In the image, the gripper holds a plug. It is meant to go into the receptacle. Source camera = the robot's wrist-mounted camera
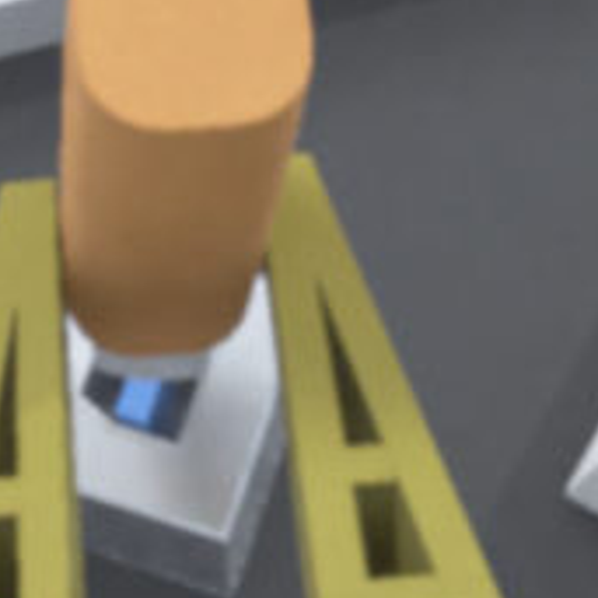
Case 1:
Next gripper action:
Swing the plug's rear end 6 degrees left, pivoting on its tip. Turn it 24 degrees clockwise, as seen from its rear end. Move the plug 1.0 mm toward the camera. Then push it straight in.
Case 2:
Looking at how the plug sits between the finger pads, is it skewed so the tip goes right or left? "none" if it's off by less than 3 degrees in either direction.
left
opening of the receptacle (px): (144, 372)
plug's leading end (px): (144, 324)
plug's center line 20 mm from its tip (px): (161, 206)
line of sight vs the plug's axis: 20 degrees
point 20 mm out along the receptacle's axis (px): (131, 282)
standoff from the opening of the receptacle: 8.0 mm
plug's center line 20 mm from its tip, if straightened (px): (129, 222)
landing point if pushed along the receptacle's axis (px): (149, 358)
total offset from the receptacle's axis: 1.1 mm
